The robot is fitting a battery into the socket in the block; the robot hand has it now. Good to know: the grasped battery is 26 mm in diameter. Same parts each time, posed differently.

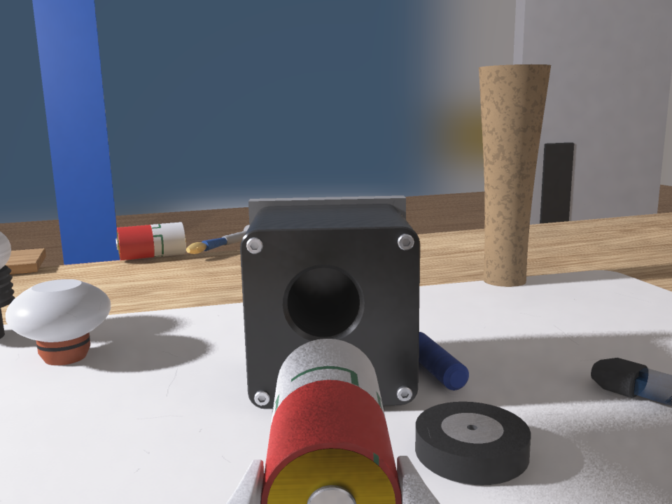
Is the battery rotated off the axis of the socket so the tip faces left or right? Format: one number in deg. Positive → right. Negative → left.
0
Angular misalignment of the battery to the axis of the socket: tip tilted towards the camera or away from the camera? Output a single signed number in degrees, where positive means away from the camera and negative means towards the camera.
0
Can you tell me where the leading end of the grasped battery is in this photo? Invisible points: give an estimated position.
[327, 384]
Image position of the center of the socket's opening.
[323, 304]

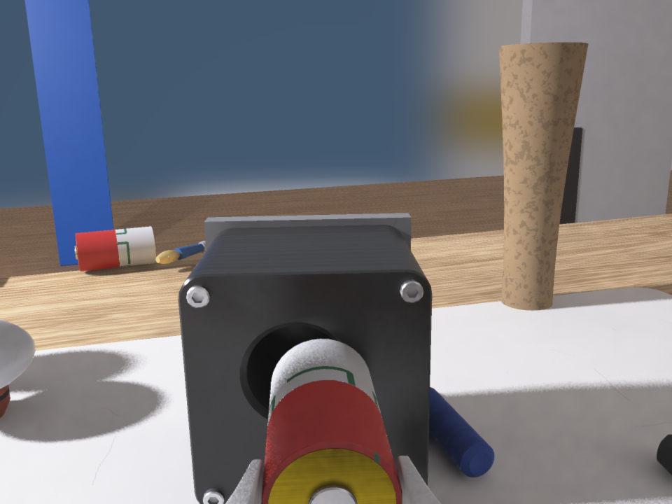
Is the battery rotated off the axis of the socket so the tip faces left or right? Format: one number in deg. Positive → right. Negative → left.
-2
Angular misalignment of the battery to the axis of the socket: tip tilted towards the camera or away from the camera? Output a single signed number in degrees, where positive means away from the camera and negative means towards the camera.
1
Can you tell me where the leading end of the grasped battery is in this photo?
[321, 385]
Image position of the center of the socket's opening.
[296, 375]
